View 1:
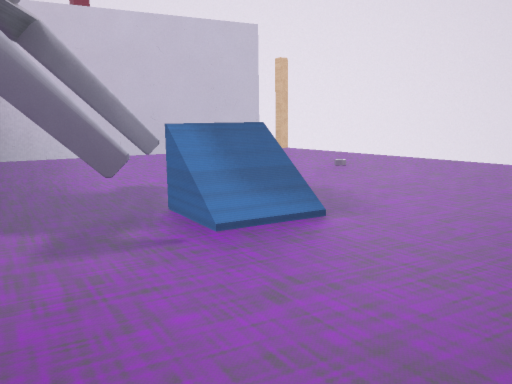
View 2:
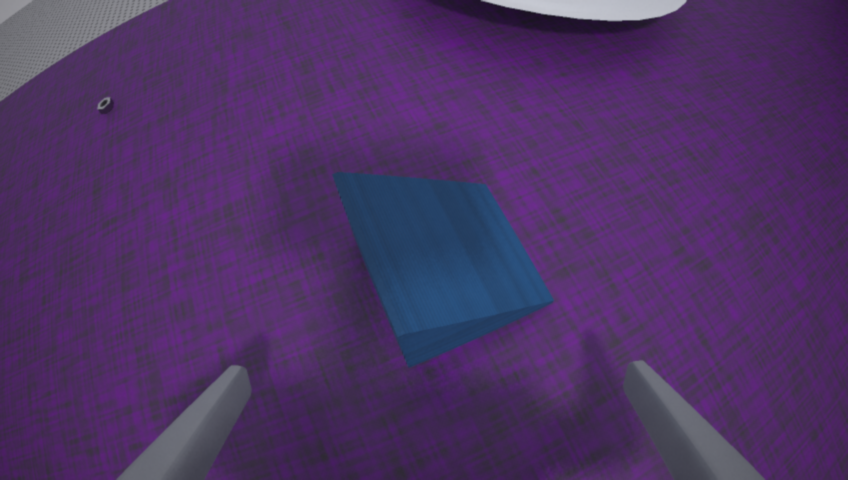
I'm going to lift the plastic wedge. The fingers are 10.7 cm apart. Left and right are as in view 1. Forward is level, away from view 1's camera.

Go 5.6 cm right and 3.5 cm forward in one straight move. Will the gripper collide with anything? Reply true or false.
false
